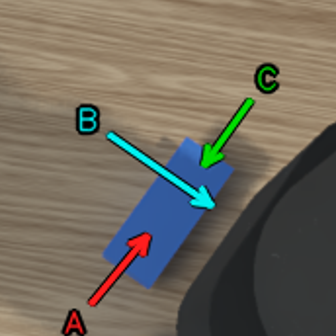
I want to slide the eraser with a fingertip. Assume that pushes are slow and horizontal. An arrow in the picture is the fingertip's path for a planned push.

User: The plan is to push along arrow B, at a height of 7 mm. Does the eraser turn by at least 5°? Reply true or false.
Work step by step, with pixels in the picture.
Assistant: The push goes from [110, 135] to [210, 204].
In the picture, it goes mostly right.
The center of mass is at [167, 214].
The push's line passes above the center of mass.
Pushing right, above the center of mass, turns it clockwise.
Answer: true
